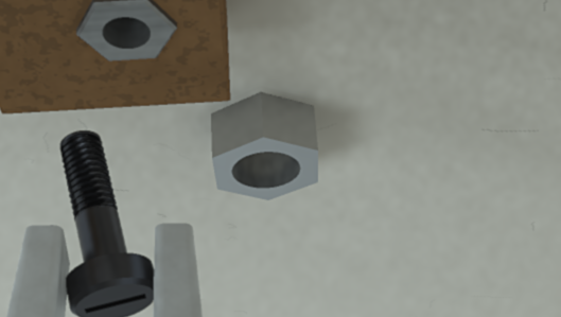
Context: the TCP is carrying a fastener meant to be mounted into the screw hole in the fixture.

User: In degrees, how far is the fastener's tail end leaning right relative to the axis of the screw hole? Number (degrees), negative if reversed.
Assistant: +13
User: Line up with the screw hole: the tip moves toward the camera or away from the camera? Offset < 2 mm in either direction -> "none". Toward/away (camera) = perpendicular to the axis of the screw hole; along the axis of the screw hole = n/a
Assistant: Toward
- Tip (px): [80, 142]
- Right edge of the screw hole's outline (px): [150, 34]
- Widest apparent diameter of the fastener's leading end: 42 px
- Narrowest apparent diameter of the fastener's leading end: 24 px
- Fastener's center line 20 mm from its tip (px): [108, 269]
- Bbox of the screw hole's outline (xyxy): [102, 16, 150, 48]
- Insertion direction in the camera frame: [-0.01, -0.87, 0.50]
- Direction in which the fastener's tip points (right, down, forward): [-0.23, -0.84, 0.48]
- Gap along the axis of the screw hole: 12 mm
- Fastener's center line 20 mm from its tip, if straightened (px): [72, 272]
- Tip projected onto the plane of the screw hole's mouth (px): [84, 71]
